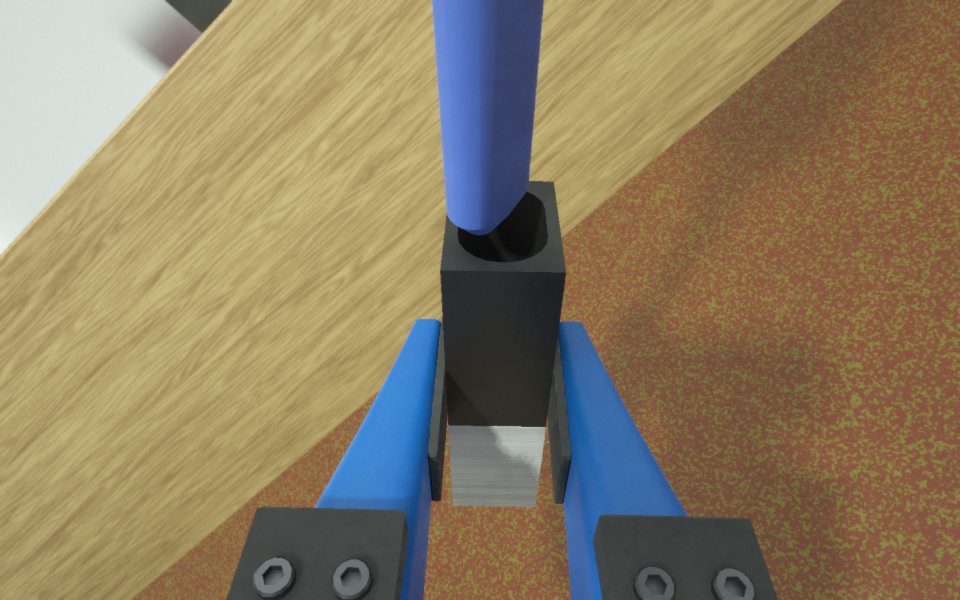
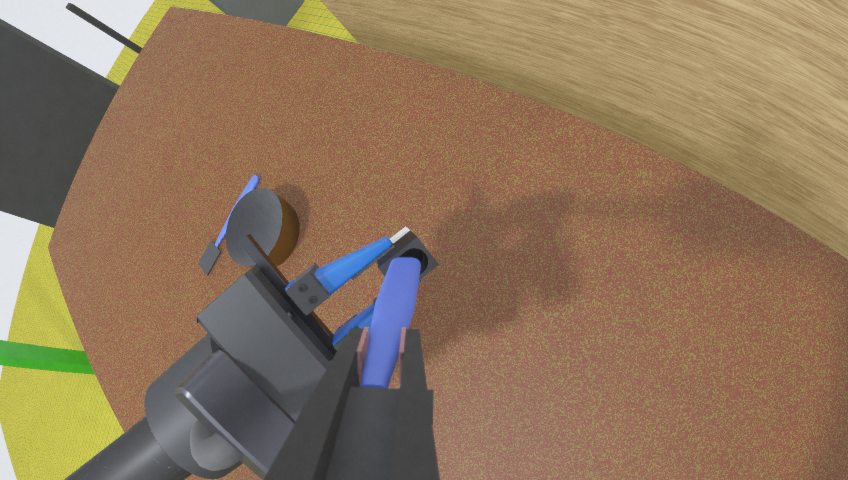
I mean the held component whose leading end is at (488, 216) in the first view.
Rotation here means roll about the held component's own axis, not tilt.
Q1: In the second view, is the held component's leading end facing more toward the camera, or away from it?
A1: away
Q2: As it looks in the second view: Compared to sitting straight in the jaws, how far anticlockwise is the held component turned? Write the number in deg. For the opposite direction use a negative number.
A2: 0
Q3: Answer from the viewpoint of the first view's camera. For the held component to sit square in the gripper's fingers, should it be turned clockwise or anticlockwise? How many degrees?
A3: 0°
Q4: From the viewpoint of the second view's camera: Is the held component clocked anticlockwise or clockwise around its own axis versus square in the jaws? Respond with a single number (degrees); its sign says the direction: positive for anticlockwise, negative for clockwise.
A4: 0
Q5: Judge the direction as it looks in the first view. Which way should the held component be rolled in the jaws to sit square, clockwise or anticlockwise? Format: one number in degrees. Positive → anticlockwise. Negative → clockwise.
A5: 0
